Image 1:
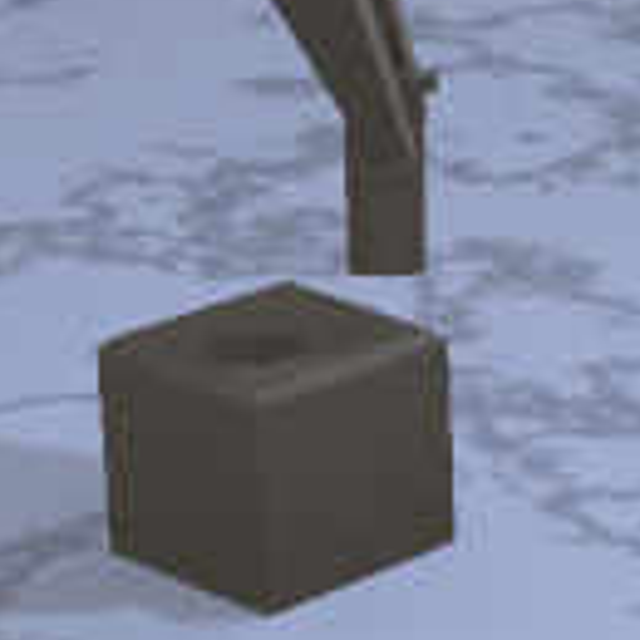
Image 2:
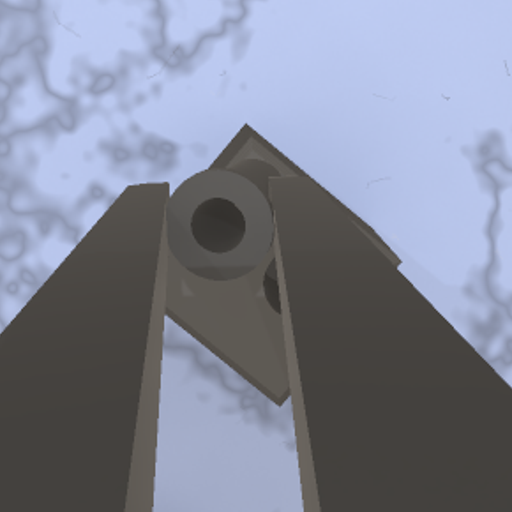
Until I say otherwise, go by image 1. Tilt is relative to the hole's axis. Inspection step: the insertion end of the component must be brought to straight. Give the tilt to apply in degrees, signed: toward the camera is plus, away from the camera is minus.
-12°
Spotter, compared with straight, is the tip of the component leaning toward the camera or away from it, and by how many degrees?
Toward the camera, 12°
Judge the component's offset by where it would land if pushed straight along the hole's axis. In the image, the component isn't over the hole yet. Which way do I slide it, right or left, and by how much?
Left, 17.7 mm
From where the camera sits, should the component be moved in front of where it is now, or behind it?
in front
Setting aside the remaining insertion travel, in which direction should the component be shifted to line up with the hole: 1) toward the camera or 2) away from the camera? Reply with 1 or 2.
1
